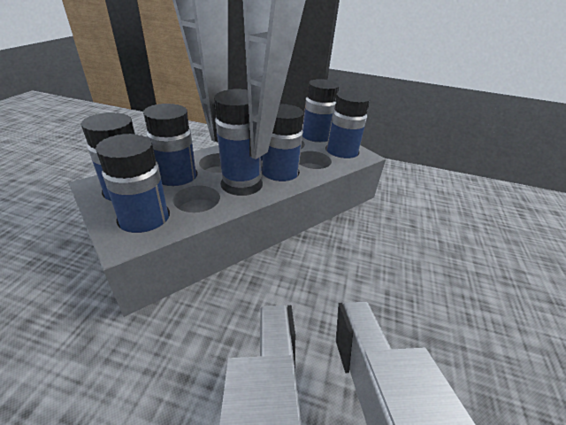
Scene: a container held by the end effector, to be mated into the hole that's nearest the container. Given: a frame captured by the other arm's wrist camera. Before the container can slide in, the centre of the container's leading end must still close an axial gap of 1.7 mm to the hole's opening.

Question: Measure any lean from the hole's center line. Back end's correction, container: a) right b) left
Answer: a
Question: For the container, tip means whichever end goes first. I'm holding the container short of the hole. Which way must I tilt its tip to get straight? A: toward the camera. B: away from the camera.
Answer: A
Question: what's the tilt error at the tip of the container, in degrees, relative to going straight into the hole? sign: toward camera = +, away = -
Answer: -2°
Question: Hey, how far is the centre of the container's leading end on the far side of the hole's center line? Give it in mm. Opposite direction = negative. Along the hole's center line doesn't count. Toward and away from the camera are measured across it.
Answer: 4.1
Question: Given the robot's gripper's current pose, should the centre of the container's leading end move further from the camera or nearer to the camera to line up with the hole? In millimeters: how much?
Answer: 4.1 mm nearer
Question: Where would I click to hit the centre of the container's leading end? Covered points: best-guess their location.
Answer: [242, 178]
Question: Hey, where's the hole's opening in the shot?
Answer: [241, 183]
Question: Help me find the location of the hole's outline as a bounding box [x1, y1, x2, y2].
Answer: [220, 172, 262, 195]
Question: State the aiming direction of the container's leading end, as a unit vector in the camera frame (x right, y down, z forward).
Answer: [-0.03, 0.75, 0.66]
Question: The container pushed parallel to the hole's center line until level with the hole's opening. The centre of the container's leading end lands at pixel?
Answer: [242, 180]
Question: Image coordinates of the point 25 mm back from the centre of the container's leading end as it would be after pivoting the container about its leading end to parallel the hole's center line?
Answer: [241, 147]
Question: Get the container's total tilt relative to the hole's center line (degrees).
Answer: 3
